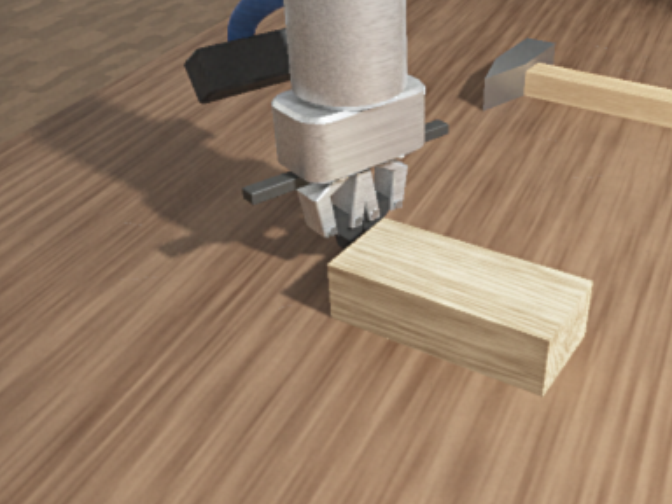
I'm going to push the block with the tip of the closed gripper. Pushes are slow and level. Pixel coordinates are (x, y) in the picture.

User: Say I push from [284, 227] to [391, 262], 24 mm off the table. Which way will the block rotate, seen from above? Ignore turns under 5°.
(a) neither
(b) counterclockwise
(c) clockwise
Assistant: a
